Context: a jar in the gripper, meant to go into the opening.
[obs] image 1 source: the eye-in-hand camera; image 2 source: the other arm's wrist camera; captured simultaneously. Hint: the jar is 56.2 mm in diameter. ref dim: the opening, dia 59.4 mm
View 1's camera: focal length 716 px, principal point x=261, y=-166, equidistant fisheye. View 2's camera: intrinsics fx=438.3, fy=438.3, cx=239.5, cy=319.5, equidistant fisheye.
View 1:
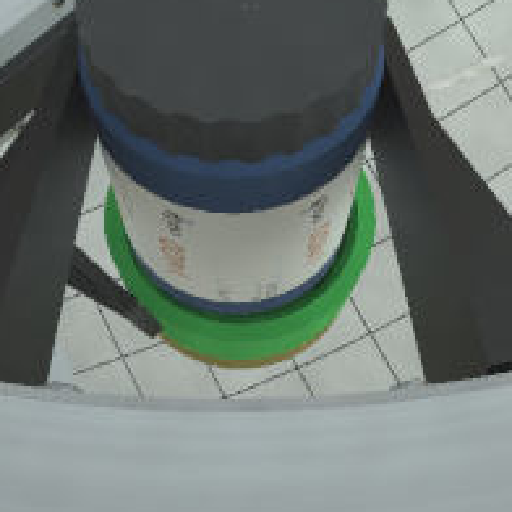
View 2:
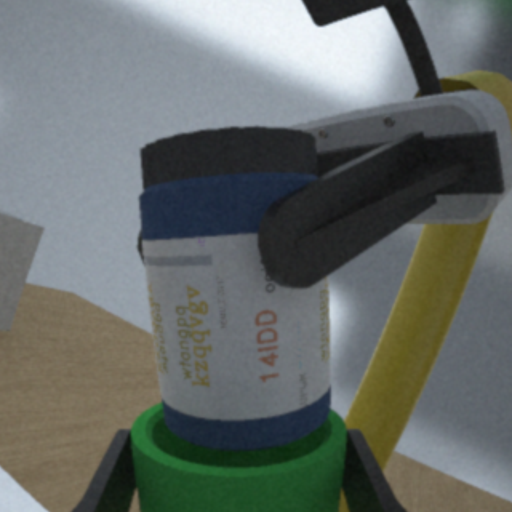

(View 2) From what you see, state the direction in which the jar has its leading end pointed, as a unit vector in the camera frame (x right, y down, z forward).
[0.07, 0.97, 0.23]

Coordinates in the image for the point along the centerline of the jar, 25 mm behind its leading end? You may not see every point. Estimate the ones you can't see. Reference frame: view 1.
x=234, y=172

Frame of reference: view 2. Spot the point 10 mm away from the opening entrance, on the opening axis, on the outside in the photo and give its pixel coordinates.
x=238, y=395

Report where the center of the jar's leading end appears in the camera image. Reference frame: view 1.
x=235, y=217

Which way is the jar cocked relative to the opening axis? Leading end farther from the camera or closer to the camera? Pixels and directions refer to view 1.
Closer

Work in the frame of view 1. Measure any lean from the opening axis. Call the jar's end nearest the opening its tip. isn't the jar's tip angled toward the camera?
yes

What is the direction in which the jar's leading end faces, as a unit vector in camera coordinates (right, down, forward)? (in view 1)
[-0.02, 0.83, 0.56]

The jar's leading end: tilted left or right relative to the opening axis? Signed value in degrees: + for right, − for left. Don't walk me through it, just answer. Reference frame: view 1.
1

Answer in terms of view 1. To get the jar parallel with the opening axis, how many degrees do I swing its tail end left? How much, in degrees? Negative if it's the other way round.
-1

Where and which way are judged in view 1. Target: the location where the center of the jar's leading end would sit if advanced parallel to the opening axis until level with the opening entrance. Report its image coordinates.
x=235, y=222

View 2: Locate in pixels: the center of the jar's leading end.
x=247, y=412

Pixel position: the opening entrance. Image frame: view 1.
x=240, y=212

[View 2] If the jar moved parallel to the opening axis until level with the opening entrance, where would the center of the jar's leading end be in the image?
x=247, y=422

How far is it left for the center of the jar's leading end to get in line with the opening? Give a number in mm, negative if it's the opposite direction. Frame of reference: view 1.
-1.1

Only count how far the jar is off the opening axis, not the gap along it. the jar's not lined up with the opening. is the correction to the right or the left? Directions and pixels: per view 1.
to the right

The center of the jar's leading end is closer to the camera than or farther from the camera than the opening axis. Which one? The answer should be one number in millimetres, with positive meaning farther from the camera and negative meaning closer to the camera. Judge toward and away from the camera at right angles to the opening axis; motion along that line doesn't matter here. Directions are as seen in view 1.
-3.0

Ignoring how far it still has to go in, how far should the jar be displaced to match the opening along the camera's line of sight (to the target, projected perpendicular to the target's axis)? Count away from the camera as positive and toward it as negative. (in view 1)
+3.0 mm

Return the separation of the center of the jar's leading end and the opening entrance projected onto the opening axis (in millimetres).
3.6

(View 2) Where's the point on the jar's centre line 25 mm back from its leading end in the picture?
x=242, y=342

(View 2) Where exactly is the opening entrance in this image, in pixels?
x=238, y=423

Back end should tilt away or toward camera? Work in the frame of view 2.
away

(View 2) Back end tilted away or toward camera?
toward
